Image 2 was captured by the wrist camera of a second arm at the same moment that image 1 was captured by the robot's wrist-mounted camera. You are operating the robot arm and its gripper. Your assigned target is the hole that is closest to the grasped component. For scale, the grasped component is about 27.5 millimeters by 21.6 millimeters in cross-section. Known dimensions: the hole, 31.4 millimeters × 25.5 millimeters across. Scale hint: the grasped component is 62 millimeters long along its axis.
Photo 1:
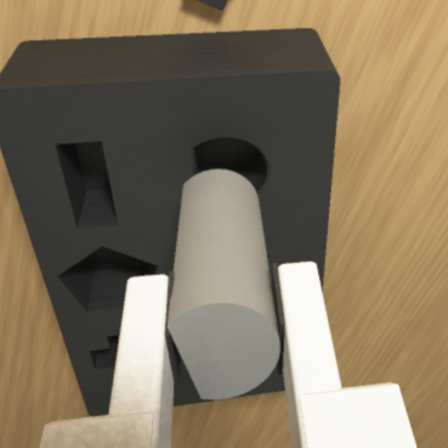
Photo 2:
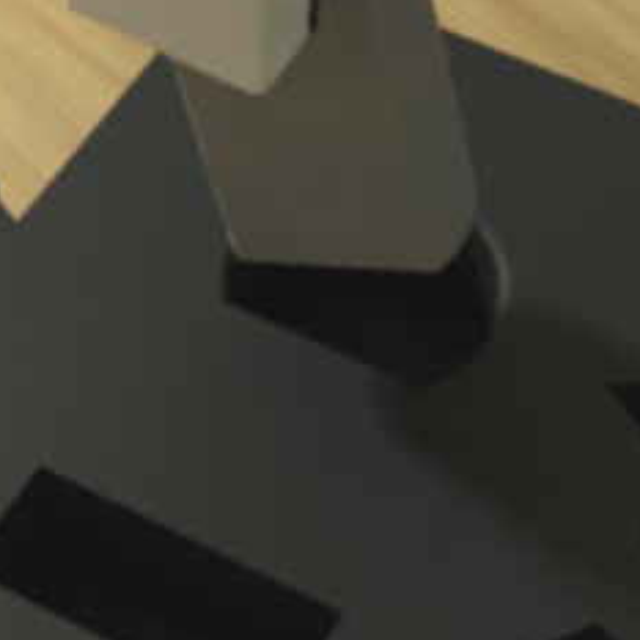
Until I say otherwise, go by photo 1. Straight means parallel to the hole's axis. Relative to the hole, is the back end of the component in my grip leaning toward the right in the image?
No
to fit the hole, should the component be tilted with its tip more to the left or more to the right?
left
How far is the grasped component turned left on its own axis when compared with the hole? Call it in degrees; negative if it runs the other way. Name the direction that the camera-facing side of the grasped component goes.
+15
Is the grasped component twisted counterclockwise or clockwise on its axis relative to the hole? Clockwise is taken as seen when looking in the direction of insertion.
Counterclockwise
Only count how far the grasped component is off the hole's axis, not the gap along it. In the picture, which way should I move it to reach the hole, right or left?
right
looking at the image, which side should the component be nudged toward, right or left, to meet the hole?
right
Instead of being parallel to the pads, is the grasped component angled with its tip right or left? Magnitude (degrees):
0°
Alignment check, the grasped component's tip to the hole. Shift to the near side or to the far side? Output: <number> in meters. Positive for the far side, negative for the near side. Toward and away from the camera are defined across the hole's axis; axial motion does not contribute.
-0.0001
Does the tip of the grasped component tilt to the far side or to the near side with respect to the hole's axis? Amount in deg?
Far side, 11°
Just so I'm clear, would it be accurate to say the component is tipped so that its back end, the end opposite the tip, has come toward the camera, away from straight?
Yes
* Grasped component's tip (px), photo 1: [217, 206]
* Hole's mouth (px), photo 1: [224, 175]
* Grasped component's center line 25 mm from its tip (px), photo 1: [217, 252]
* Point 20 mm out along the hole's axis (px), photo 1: [227, 215]
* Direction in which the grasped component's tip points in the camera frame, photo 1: [-0.12, -0.34, 0.93]
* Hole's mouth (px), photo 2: [365, 279]
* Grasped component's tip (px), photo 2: [353, 212]
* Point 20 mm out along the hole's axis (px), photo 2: [365, 166]
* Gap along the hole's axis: 0.0154 m
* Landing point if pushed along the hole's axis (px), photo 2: [353, 298]
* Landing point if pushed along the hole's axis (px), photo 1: [215, 176]
